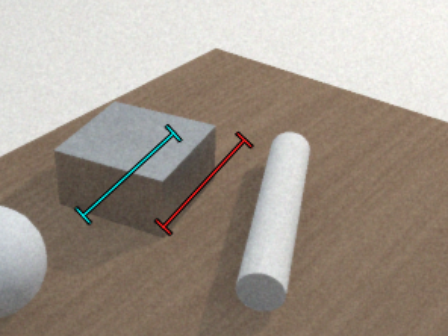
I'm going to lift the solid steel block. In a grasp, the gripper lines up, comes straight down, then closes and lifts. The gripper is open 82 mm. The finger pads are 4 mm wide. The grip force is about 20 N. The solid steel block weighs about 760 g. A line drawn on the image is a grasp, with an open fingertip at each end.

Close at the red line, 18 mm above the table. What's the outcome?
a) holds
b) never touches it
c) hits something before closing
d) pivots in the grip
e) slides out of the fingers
b
